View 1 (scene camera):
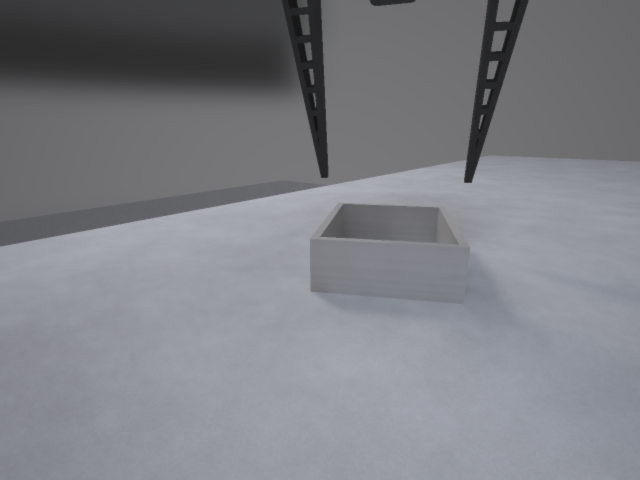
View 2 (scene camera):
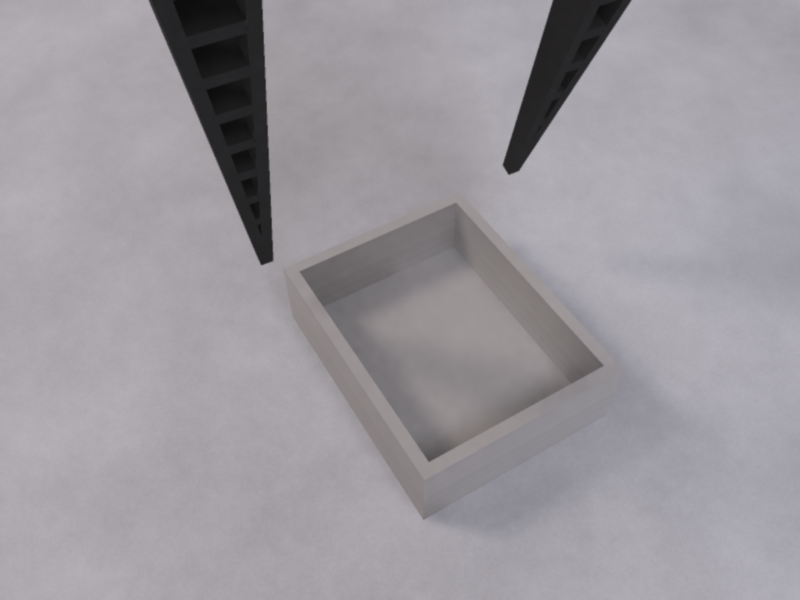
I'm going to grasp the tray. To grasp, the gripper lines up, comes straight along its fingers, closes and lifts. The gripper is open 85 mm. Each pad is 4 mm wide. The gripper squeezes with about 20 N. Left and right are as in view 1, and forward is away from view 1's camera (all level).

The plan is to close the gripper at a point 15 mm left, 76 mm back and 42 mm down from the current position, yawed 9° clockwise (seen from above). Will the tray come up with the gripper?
No.
